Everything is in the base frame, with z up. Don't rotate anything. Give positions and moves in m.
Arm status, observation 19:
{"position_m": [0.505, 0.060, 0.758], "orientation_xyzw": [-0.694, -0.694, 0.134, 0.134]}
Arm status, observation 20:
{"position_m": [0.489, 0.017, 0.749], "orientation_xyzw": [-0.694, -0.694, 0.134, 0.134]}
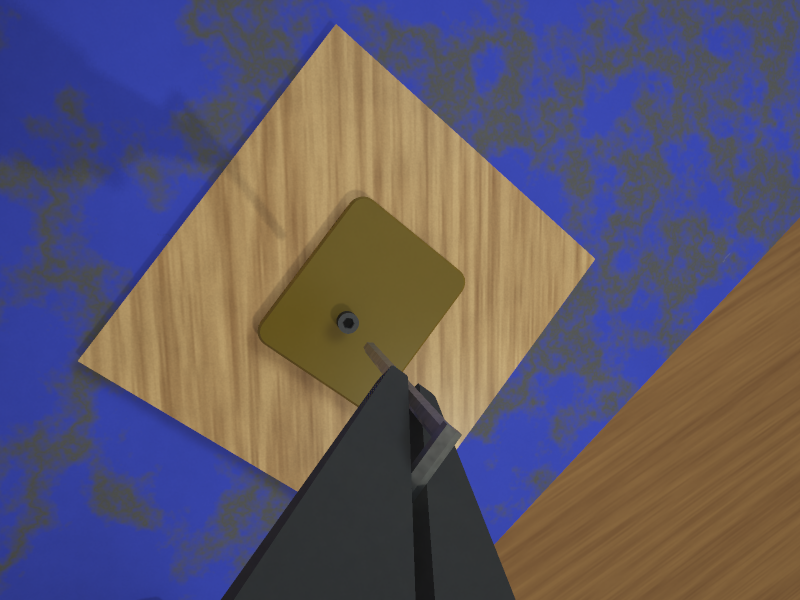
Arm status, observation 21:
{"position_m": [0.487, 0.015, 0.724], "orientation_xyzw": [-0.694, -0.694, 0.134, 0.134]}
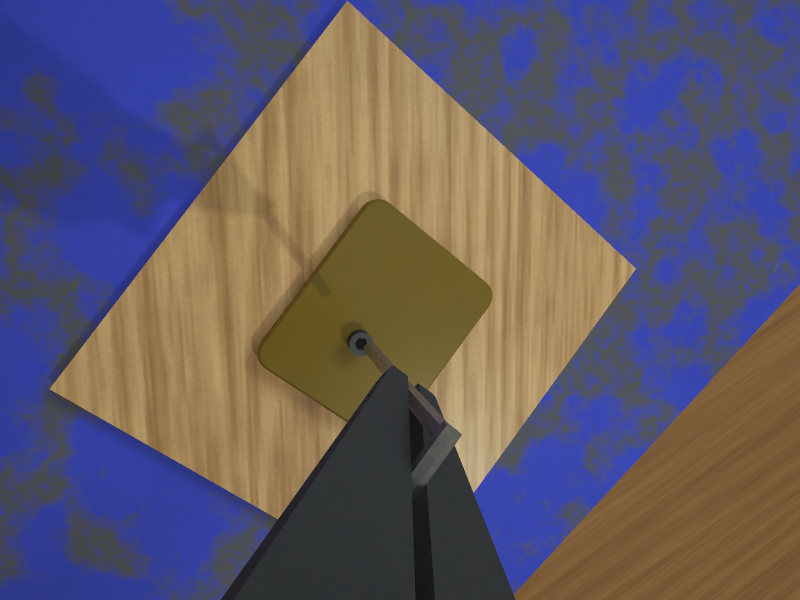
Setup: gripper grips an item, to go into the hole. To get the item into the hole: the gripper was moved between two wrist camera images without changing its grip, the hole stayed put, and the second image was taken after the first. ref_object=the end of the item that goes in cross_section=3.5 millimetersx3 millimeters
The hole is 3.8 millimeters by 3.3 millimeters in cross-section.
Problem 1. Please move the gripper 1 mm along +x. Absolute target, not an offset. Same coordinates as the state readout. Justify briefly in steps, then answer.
Now at [0.487, 0.015, 0.724]
Move by [0.001, 0.000, 0.000]
x: 0.487 + 0.001 = 0.488
y: 0.015 + 0.000 = 0.015
z: 0.724 + 0.000 = 0.724
=> [0.488, 0.015, 0.724]
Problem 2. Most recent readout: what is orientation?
[-0.694, -0.694, 0.134, 0.134]
